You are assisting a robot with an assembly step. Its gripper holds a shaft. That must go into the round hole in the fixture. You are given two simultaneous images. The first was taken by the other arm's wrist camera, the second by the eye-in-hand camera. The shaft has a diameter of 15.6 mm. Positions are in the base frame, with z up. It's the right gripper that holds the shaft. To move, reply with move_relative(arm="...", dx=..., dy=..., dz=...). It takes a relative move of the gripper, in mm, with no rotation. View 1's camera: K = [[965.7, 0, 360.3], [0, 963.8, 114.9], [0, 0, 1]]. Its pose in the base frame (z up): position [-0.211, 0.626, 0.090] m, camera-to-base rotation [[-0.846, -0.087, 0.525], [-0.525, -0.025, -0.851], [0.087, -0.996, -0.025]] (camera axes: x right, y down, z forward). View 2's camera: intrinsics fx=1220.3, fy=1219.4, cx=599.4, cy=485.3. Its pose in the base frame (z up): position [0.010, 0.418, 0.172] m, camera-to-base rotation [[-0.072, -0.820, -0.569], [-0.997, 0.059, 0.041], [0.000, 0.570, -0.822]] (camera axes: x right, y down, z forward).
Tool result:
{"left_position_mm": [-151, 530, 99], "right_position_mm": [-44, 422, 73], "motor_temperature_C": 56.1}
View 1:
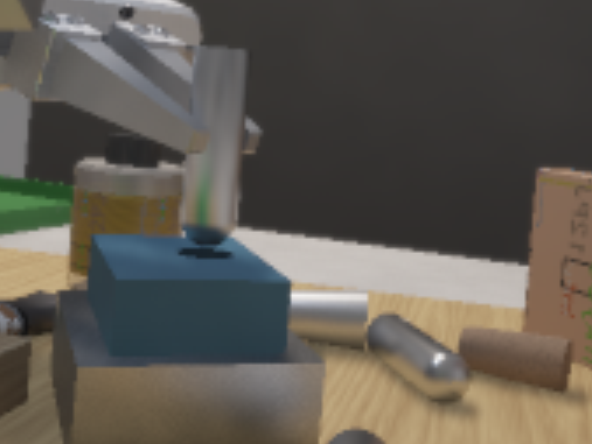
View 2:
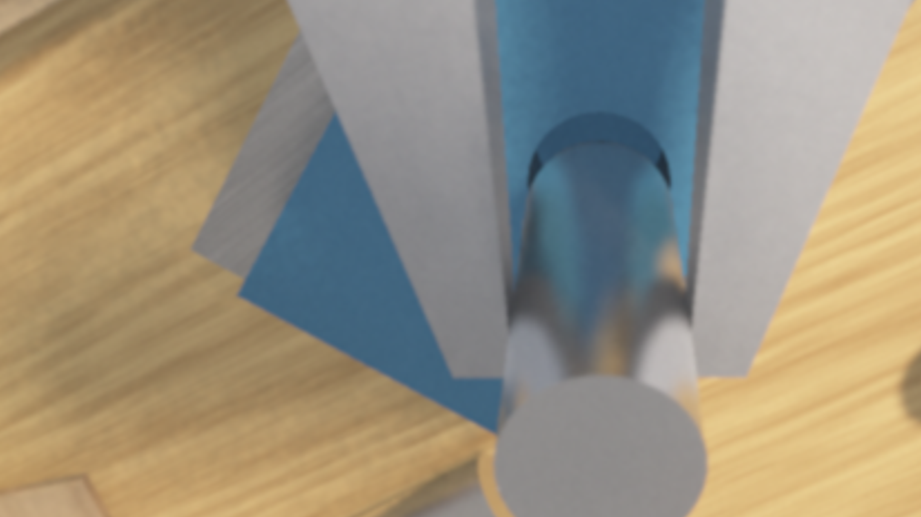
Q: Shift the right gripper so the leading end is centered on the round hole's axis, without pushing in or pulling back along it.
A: move_relative(arm="right", dx=0, dy=0, dz=0)
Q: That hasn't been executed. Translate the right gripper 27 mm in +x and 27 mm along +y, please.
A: move_relative(arm="right", dx=27, dy=27, dz=0)
